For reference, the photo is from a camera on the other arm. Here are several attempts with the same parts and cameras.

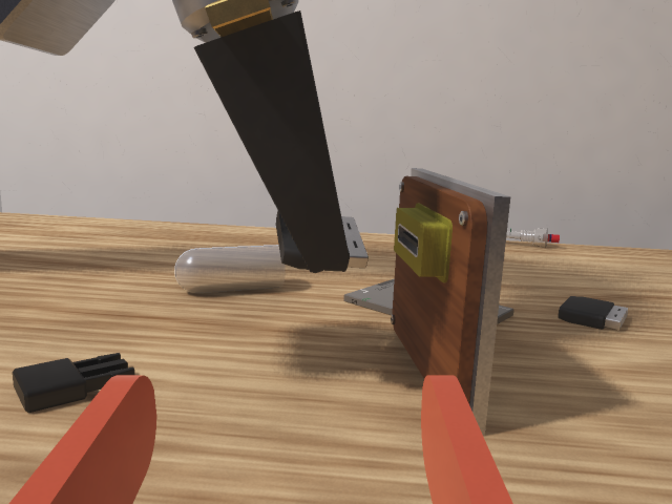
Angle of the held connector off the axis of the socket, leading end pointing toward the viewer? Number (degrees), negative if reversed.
-6
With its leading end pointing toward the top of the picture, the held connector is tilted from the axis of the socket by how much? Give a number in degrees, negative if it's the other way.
-3
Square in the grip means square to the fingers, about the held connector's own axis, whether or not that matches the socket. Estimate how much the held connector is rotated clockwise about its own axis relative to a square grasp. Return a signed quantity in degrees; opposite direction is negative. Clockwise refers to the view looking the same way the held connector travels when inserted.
20
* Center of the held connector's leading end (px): [359, 241]
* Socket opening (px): [407, 239]
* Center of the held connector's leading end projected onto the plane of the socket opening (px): [405, 242]

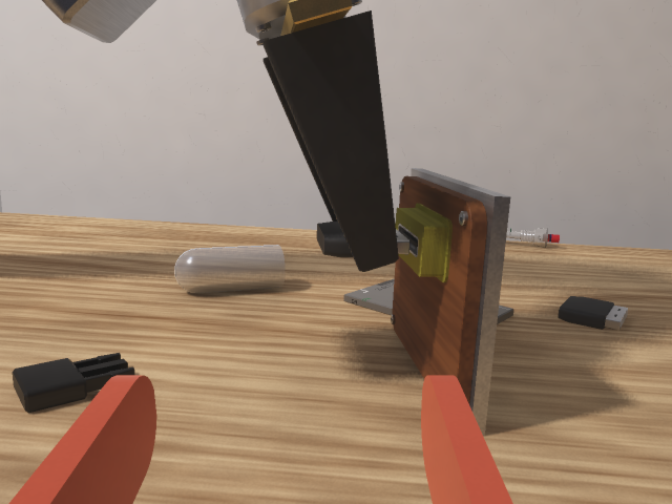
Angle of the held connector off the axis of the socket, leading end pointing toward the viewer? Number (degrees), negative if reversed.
0
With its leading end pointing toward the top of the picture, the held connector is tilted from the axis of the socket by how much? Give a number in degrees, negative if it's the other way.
0
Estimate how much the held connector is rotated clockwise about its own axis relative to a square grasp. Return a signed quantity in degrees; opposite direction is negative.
0
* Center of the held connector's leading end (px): [400, 239]
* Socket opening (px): [407, 239]
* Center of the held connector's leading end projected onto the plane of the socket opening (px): [407, 239]

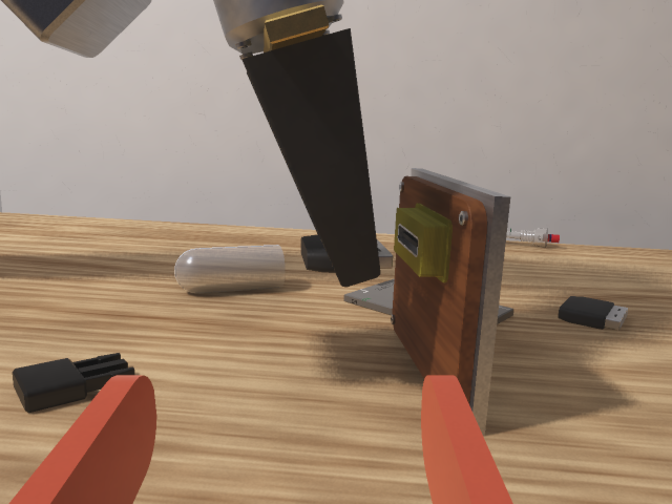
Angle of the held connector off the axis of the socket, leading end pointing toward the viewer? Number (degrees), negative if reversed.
-1
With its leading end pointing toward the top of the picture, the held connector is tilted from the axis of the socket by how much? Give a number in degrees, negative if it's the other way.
0
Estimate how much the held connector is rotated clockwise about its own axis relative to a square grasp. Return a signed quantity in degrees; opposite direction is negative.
0
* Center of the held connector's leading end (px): [384, 253]
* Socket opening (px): [407, 239]
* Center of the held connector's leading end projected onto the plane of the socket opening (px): [406, 253]

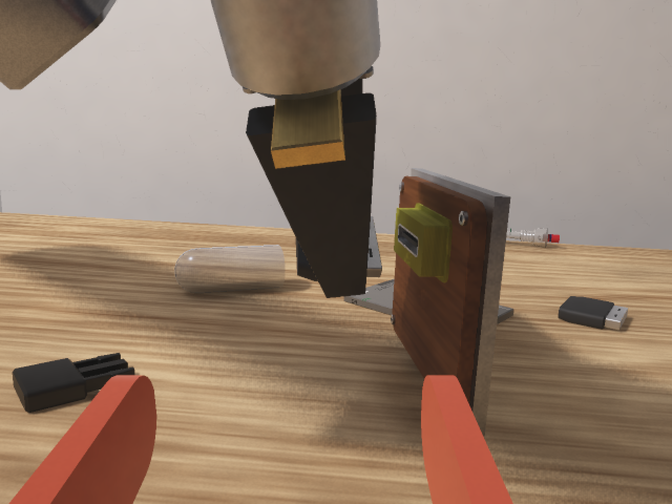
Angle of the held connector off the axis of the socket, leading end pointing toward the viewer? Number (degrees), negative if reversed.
-1
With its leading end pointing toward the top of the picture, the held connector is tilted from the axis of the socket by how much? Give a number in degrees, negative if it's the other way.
-1
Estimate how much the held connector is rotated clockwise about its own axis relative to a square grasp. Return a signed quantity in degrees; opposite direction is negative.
0
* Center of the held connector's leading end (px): [376, 245]
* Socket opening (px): [407, 239]
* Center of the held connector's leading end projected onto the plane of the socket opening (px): [405, 246]
